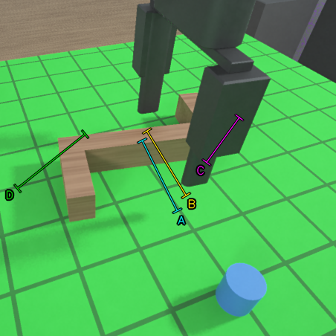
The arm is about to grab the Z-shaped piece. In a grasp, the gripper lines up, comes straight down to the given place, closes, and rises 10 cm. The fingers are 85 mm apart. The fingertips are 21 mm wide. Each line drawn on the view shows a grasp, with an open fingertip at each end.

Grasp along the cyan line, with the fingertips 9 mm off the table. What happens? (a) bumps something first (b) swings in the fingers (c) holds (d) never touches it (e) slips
c
